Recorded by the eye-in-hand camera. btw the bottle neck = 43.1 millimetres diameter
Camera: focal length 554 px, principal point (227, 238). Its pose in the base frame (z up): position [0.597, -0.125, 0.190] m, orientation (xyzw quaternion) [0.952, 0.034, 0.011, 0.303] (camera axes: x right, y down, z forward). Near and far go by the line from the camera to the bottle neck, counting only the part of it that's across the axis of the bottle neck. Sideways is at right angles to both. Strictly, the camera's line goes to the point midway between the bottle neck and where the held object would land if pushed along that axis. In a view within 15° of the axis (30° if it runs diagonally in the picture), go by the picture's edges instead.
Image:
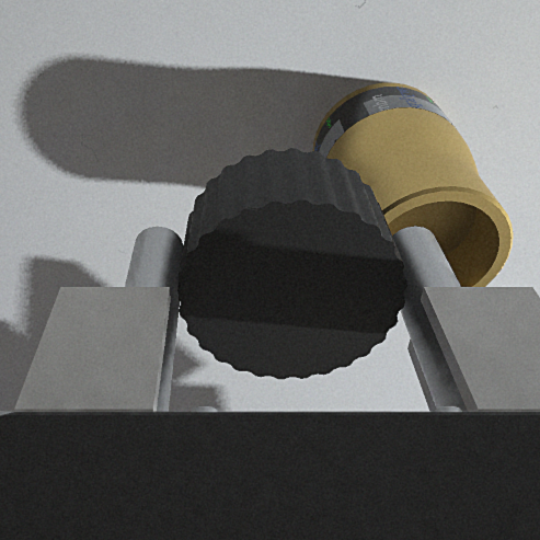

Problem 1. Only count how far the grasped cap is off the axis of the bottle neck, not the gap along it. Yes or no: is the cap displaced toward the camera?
Yes
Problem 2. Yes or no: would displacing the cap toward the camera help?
No
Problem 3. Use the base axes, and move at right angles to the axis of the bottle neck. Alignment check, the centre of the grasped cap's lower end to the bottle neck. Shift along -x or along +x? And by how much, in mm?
43.3 mm +x
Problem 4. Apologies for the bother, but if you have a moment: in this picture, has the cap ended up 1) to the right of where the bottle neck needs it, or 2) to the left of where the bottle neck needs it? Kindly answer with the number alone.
2
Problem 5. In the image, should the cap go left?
No
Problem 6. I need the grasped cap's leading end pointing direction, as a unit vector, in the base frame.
[0.03, -0.04, -1.00]
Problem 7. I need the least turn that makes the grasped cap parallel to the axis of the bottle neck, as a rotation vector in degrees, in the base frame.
[2, 2, 0]
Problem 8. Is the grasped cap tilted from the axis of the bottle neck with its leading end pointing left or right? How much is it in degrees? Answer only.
1° right
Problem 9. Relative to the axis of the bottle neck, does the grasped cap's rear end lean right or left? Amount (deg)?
1° left
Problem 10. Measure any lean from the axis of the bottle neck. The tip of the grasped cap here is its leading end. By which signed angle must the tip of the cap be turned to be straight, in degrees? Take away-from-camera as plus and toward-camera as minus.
-3°
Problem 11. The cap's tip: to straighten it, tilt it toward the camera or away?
Toward, by 3°.
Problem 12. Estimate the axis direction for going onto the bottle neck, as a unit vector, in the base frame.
[0.00, 0.00, -1.00]
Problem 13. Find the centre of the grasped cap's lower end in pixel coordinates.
(284, 238)
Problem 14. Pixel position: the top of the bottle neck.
(433, 255)
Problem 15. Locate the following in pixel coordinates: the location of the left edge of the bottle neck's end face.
(360, 277)
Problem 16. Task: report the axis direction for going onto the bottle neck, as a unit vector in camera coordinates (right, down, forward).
[0.00, -0.58, 0.82]
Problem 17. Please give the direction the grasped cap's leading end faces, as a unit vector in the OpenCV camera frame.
[0.03, -0.55, 0.84]
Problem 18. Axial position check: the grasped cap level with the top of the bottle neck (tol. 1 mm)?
no
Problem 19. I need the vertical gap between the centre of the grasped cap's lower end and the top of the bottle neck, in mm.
8.7
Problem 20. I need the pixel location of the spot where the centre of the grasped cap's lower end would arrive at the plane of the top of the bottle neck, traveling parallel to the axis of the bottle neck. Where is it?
(281, 219)
